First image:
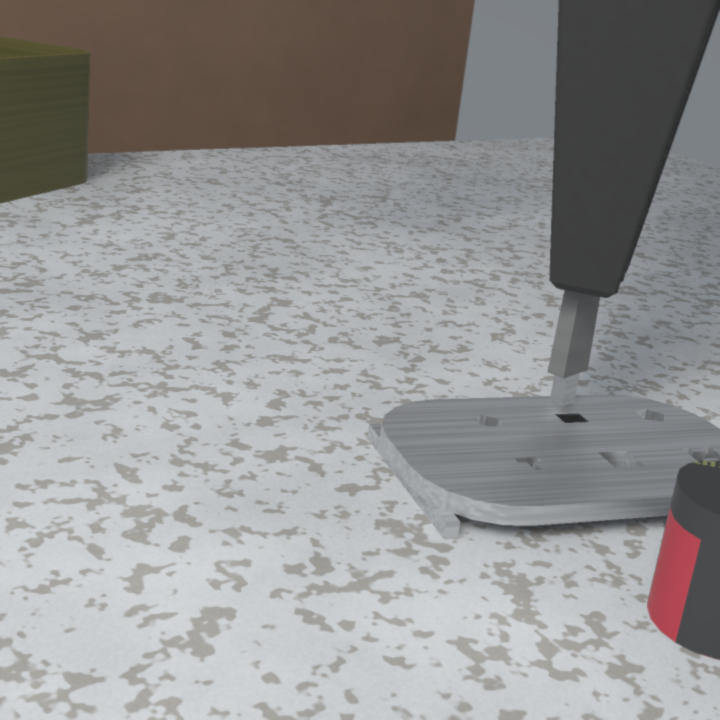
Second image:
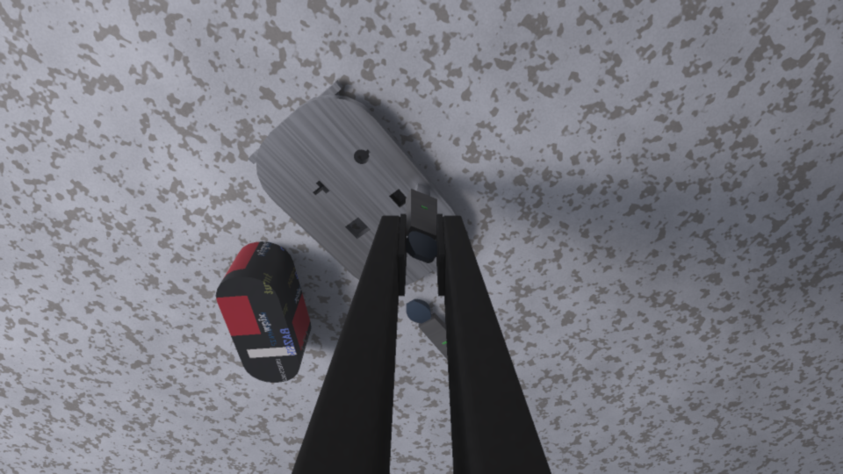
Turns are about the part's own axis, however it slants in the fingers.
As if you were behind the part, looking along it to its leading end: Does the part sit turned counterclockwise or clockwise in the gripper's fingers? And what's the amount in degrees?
clockwise, 24°
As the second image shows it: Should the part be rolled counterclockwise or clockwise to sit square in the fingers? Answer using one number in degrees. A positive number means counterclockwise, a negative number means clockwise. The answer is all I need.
+24
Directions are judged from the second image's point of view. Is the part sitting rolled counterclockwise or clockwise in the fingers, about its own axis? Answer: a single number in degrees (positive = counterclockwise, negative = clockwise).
-24
